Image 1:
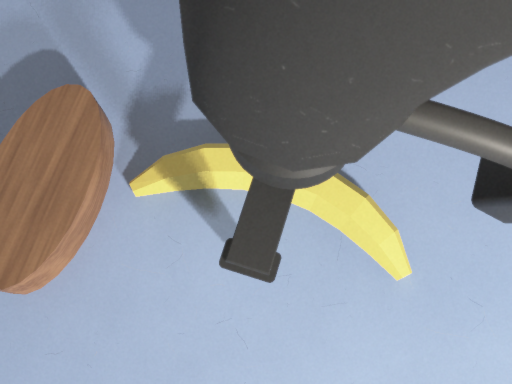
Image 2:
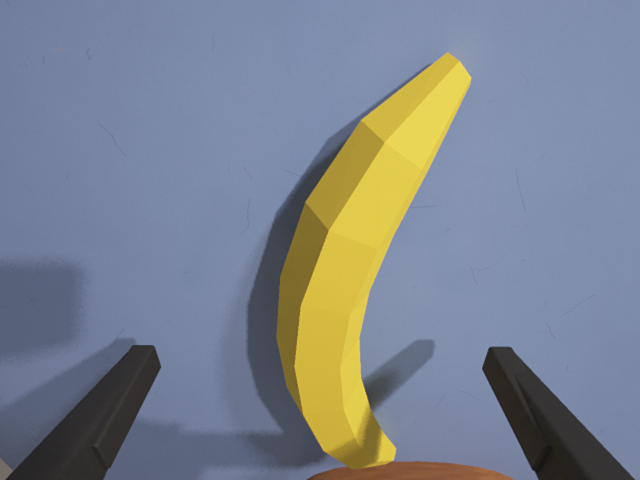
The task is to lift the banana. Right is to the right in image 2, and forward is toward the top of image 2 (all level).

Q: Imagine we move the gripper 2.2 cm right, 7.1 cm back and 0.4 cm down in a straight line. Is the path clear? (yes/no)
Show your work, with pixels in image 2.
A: Path of the gripper's tip: (321, 356) to (373, 469)
Height above the table: 2.0 cm to 1.7 cm
Nothing is in the way.
Answer: yes
